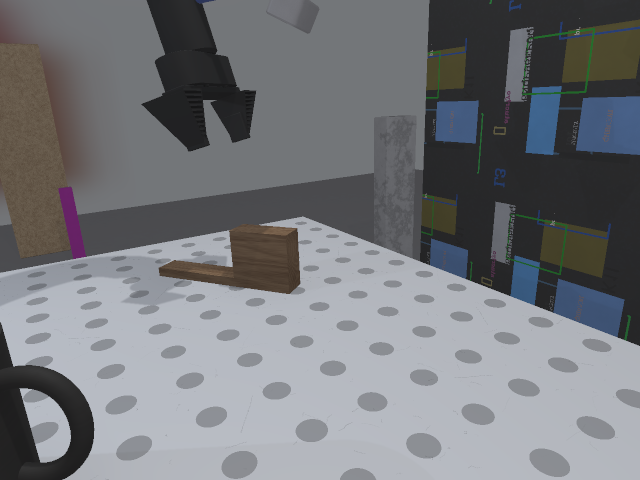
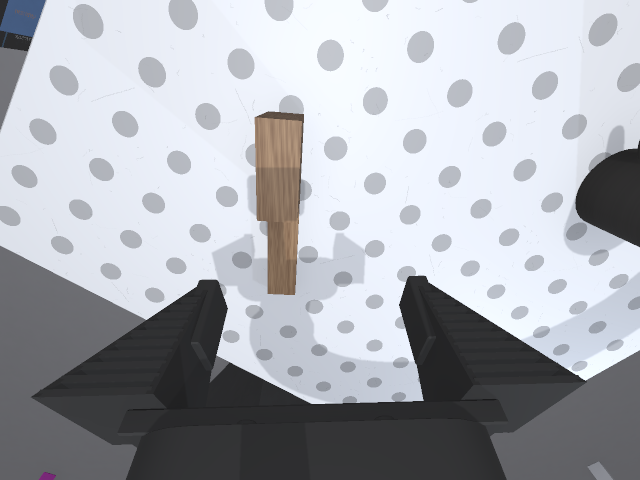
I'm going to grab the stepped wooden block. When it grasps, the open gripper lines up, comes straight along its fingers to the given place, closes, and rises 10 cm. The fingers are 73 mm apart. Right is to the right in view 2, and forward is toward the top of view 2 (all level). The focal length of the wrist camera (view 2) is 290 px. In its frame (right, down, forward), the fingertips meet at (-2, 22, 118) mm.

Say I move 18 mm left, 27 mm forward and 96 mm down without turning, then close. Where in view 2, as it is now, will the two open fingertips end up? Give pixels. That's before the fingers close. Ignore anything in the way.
(228, 171) and (339, 170)

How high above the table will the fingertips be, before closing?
58 mm

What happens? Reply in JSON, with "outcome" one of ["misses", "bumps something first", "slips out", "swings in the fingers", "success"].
{"outcome": "success"}

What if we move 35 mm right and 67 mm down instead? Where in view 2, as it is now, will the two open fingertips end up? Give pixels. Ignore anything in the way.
(309, 225) and (427, 224)

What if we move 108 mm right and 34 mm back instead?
(468, 350) and (620, 346)

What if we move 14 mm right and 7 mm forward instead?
(257, 280) and (440, 276)

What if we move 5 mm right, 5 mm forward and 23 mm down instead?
(245, 255) and (401, 252)
